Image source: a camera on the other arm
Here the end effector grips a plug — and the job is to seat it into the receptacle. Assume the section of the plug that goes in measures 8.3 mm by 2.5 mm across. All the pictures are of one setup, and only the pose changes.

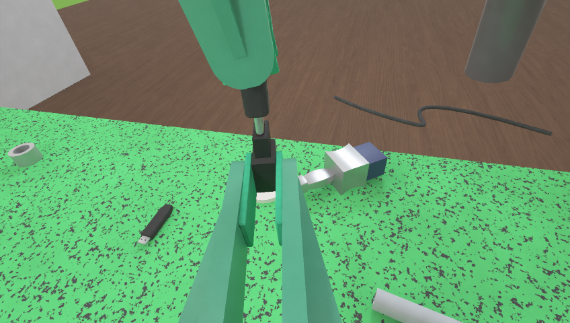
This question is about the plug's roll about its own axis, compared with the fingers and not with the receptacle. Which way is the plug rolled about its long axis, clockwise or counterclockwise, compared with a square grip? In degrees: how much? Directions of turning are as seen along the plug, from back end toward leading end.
0°
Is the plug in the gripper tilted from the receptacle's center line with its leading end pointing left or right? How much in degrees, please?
0°
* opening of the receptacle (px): x=260, y=128

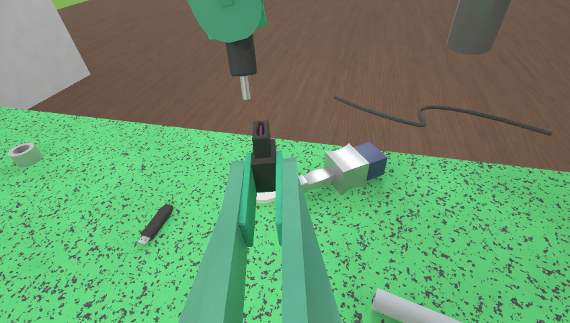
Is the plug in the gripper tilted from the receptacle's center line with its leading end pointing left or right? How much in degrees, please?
2° left
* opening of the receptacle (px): x=260, y=128

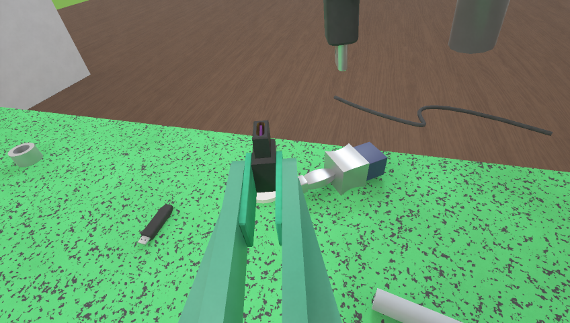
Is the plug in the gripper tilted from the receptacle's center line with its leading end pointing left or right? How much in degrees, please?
3° right
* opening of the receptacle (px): x=260, y=128

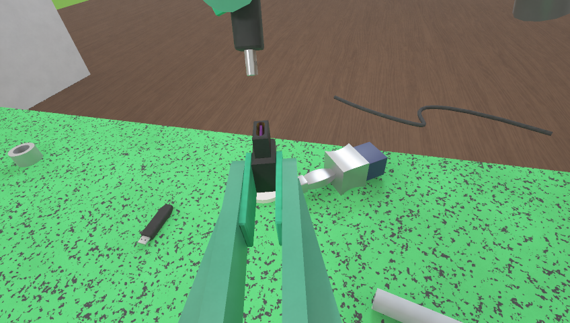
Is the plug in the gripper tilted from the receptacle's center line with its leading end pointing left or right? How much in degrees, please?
3° left
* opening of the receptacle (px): x=260, y=128

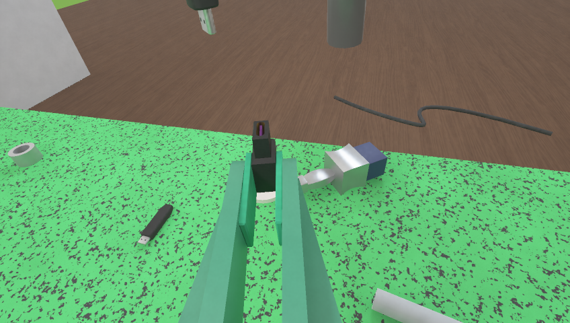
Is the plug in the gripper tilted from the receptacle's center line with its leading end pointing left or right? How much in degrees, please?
1° right
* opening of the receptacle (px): x=260, y=128

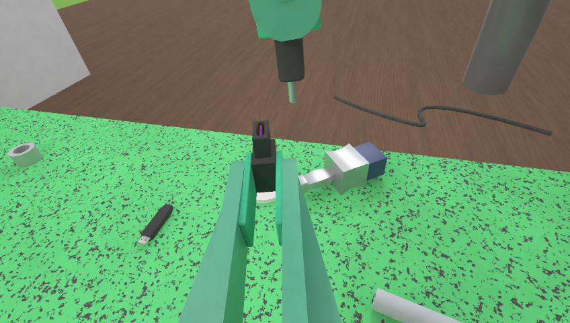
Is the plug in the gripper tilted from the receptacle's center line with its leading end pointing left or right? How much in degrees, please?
1° right
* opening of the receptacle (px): x=260, y=128

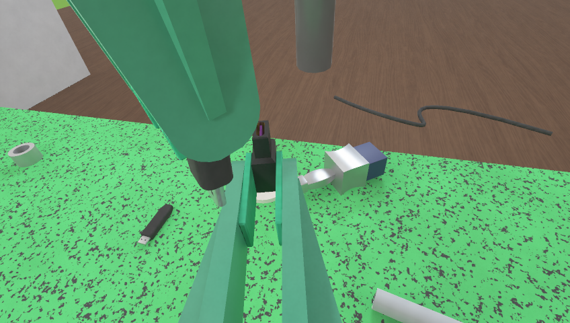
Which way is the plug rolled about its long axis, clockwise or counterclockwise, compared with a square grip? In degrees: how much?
3° clockwise
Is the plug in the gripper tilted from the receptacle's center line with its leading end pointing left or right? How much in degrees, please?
4° left
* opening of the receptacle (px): x=260, y=128

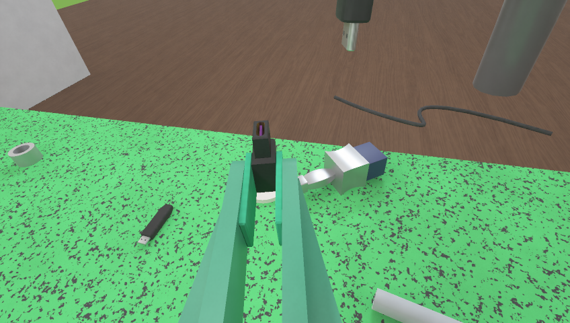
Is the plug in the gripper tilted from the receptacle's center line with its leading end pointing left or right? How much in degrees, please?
5° left
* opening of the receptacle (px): x=260, y=128
